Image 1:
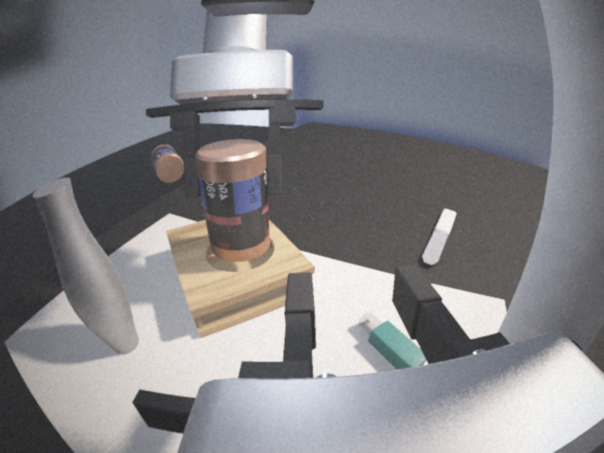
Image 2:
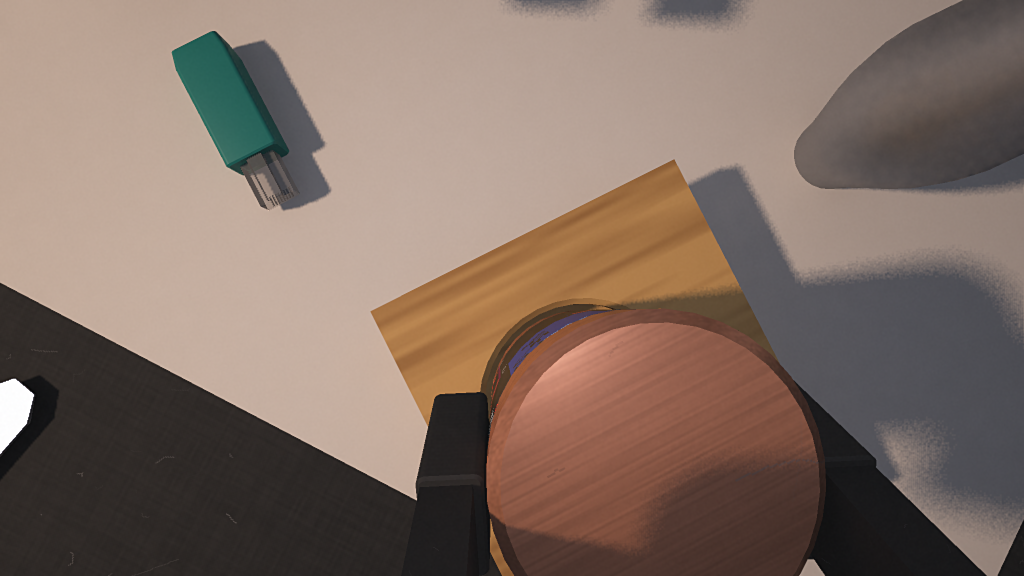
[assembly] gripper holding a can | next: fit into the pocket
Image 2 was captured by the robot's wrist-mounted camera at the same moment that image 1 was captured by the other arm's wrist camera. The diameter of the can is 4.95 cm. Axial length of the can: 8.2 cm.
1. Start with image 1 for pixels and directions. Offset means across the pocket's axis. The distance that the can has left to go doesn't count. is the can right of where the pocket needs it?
yes
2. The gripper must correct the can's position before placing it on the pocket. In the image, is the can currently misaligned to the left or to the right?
To the right
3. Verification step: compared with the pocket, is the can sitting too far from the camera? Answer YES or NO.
NO
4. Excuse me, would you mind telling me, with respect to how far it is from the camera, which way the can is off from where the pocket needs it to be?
Too near the camera
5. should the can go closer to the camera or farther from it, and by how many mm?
farther from the camera, 2.4 mm
